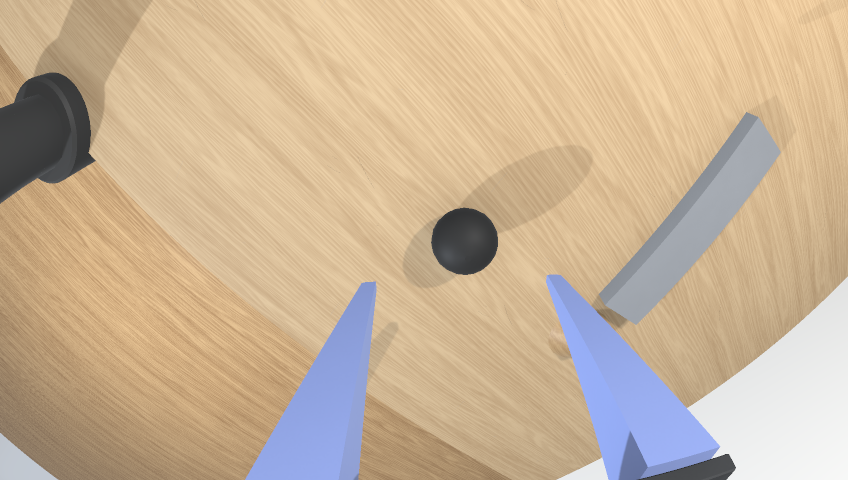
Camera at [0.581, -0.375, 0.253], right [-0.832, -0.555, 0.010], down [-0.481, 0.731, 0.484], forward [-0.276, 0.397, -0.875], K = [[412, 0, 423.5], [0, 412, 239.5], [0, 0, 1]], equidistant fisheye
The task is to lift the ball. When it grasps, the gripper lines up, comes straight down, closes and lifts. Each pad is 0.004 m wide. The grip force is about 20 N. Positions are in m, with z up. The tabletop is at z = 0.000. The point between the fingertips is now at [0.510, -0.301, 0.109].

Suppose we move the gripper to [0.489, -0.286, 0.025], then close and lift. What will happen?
It's held firmly, and lifts cleanly.

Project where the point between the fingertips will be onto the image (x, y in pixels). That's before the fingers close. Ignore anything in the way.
[462, 238]

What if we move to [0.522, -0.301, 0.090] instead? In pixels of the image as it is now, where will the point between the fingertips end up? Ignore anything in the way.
[438, 247]

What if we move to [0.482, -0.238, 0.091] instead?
[432, 363]

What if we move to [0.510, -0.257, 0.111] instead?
[407, 348]

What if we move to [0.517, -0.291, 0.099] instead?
[435, 278]

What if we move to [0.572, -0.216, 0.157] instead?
[228, 415]

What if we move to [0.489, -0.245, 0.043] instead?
[428, 298]

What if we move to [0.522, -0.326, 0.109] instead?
[474, 224]

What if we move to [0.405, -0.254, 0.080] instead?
[545, 378]
